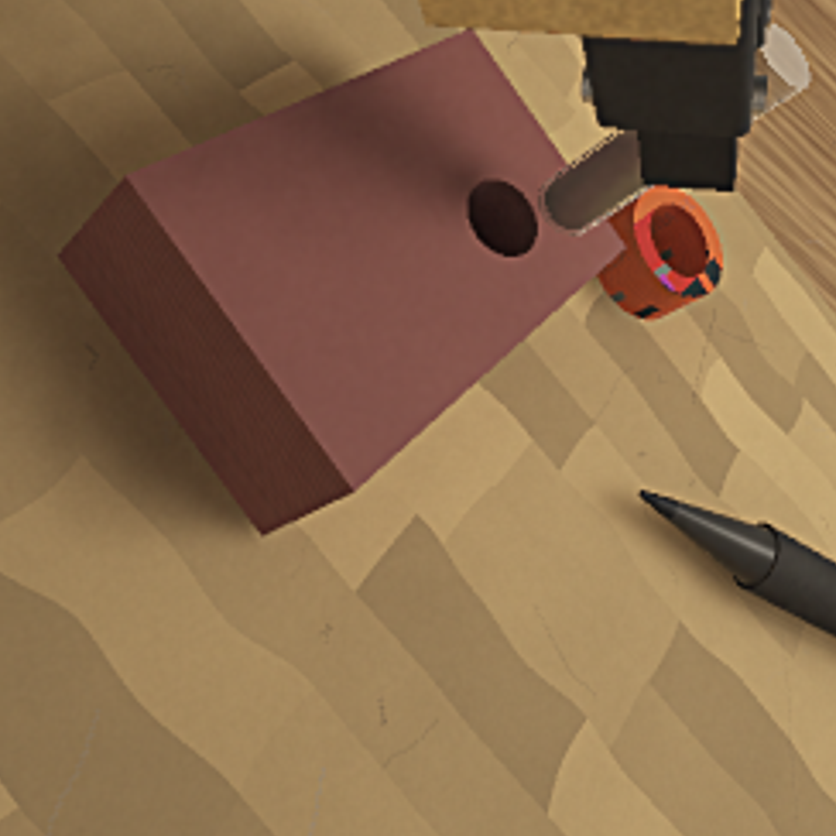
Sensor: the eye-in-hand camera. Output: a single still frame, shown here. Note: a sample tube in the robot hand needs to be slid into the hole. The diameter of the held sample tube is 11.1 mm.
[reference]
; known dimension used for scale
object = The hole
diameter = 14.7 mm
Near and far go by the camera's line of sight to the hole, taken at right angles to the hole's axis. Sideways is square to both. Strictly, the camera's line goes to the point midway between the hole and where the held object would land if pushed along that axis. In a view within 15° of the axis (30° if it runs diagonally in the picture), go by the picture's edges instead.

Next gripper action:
Shift the sample tube 4.4 mm up in the image and 5.5 mm closer to the camera. Then push it straight in.
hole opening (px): (503, 217)
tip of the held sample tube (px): (561, 209)
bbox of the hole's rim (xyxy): [466, 179, 537, 256]
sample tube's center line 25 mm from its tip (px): (657, 142)
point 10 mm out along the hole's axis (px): (537, 194)
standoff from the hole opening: 7.3 mm
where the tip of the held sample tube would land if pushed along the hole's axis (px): (536, 225)
